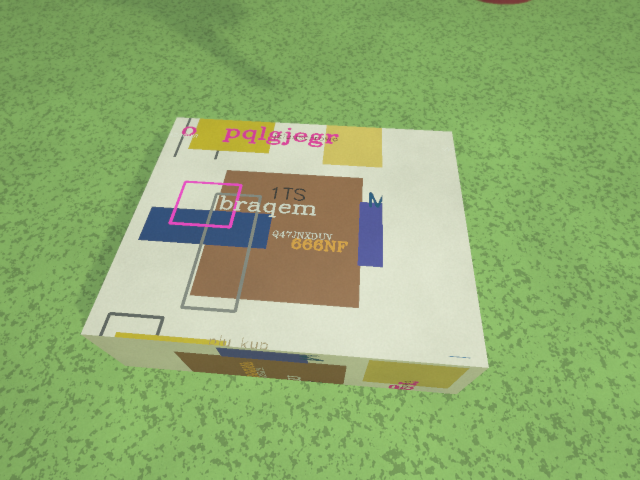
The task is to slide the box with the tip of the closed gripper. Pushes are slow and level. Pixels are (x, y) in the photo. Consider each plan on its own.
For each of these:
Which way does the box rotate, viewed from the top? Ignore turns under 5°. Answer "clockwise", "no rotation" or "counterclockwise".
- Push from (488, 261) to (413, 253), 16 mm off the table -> no rotation
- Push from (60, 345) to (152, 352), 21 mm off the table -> counterclockwise
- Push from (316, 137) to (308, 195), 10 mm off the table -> no rotation
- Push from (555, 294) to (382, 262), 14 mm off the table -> no rotation
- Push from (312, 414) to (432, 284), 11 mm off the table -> counterclockwise
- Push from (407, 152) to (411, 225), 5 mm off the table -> clockwise
